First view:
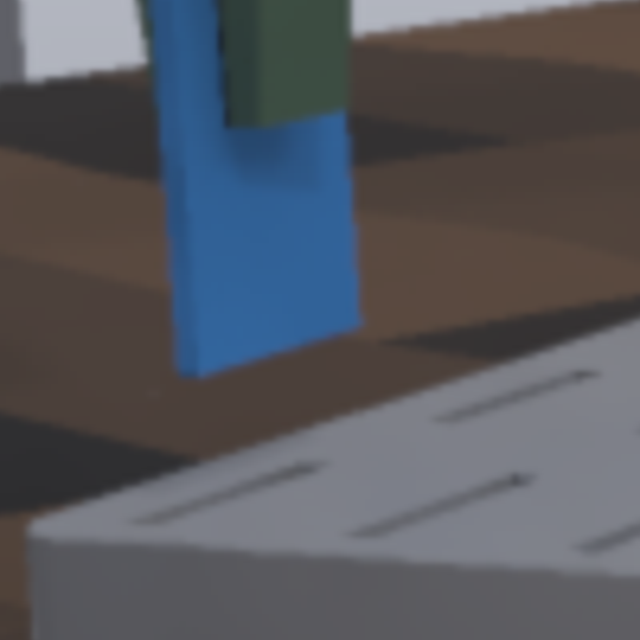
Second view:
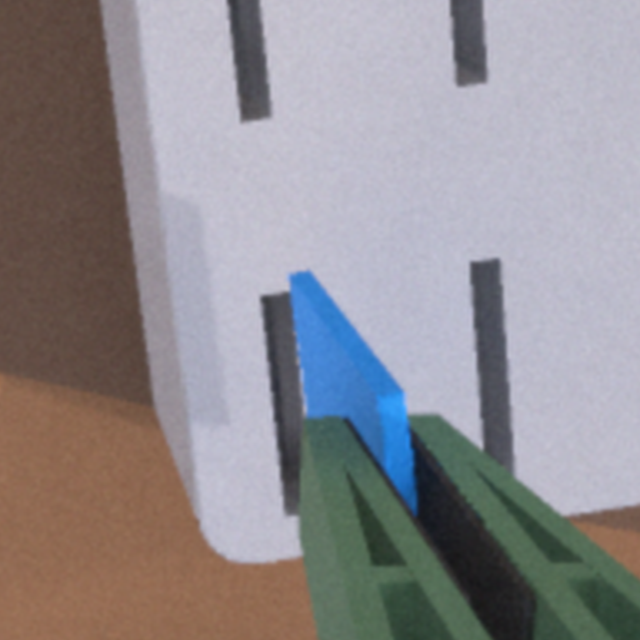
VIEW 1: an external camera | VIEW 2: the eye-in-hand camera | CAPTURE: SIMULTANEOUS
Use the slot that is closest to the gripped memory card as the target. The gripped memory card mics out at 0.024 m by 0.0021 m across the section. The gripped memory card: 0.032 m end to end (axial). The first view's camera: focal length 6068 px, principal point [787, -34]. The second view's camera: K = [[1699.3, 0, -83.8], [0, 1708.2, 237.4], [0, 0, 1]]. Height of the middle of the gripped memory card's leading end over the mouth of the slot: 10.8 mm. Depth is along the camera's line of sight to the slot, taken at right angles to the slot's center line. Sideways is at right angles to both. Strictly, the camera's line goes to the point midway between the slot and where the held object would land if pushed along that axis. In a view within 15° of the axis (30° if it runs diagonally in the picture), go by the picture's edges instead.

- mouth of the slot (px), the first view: [228, 494]
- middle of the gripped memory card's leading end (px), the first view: [271, 352]
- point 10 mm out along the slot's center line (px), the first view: [219, 375]
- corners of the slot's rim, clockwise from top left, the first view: [121, 524], [300, 463], [331, 465], [153, 526]
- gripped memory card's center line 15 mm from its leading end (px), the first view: [258, 174]
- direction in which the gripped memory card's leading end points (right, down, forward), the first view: [0.06, 0.99, 0.10]
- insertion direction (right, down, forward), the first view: [0.06, 0.99, 0.11]
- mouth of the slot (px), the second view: [287, 406]
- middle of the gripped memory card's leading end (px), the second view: [313, 387]
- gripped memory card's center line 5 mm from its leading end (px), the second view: [326, 406]
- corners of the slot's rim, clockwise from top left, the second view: [260, 295], [291, 290], [314, 512], [284, 517]
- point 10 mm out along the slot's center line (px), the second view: [310, 444]
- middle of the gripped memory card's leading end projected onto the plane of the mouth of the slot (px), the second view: [289, 348]
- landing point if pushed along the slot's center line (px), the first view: [280, 479]
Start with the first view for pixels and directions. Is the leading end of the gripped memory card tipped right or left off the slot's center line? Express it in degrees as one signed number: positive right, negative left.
-0.2
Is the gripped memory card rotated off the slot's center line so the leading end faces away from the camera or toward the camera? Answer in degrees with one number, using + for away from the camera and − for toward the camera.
-0.4
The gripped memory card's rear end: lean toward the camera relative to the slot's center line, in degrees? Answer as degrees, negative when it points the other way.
-0.4
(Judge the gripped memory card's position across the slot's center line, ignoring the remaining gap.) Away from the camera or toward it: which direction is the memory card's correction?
Toward the camera.
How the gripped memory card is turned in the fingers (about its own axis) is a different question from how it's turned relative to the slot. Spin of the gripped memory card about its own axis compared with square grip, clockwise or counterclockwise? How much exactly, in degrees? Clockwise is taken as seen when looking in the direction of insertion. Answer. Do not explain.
counterclockwise, 9.7°
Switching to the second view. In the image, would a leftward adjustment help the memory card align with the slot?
Yes
